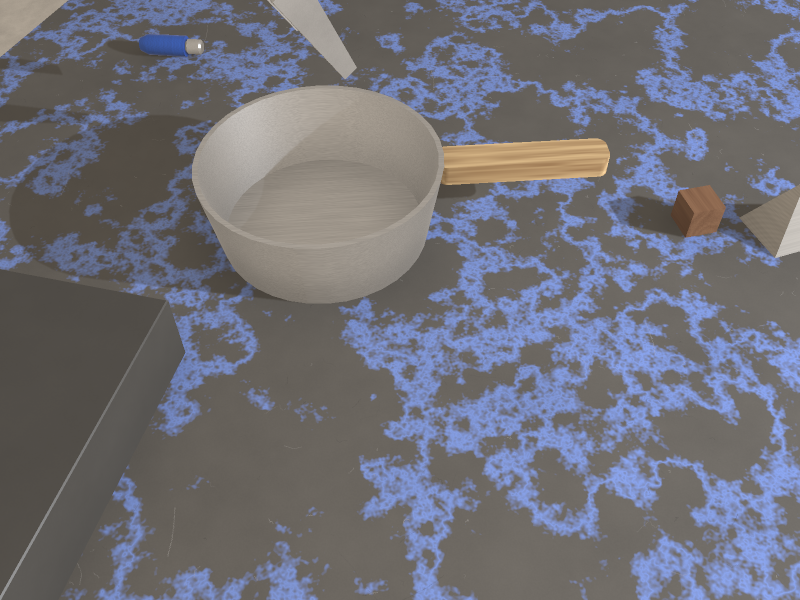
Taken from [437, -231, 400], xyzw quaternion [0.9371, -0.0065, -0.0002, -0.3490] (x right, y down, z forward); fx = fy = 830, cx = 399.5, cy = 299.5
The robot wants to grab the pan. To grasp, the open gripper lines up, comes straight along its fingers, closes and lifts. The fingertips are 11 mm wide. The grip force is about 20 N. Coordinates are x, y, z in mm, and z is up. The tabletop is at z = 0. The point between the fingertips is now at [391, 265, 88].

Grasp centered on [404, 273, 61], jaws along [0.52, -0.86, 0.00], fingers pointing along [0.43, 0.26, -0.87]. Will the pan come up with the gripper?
No
